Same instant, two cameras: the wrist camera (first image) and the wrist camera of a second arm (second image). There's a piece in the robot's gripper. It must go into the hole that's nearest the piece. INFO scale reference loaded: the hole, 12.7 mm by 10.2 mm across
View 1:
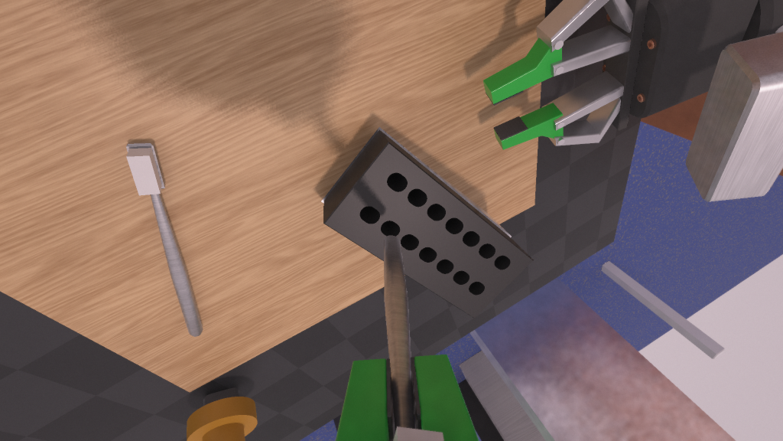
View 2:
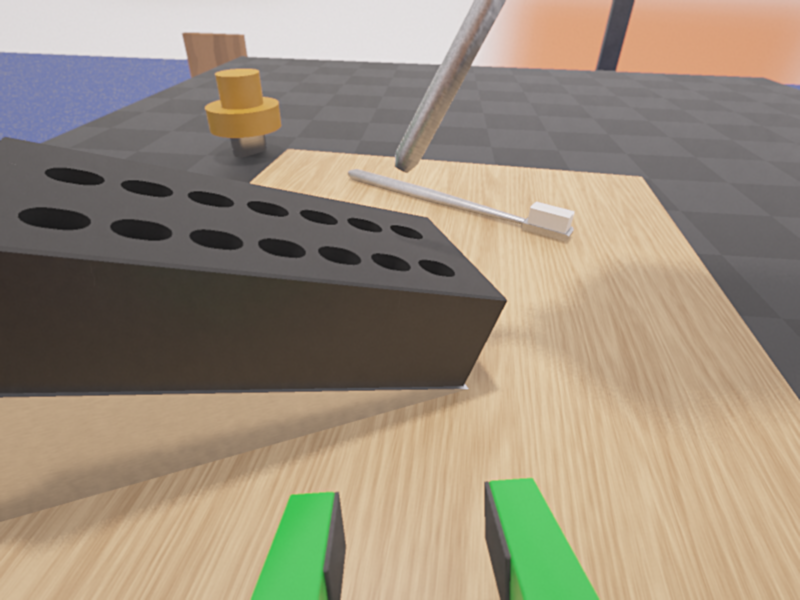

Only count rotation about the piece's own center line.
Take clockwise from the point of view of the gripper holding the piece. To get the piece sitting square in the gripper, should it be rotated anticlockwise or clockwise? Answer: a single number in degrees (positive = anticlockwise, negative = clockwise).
15
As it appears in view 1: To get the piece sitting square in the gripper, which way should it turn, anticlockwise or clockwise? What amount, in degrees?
15° anticlockwise
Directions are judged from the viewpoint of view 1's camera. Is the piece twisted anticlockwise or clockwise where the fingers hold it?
Clockwise
